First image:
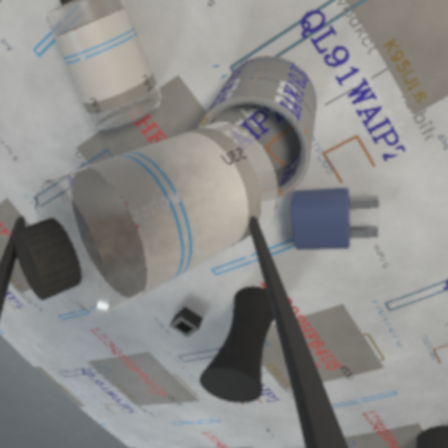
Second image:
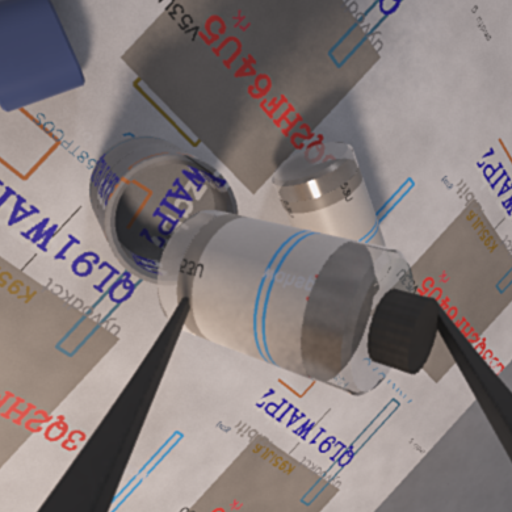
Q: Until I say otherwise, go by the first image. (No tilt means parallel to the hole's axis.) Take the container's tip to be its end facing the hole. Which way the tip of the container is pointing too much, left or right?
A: It points too much to the right.
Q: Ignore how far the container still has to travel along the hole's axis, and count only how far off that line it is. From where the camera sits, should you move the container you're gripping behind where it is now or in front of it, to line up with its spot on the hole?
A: Behind
